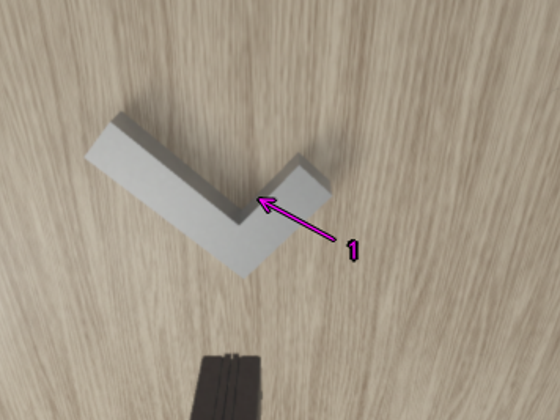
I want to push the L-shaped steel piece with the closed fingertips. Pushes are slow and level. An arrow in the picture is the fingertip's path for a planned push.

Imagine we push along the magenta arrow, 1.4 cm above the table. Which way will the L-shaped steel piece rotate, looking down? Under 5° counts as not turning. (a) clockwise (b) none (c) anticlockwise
c
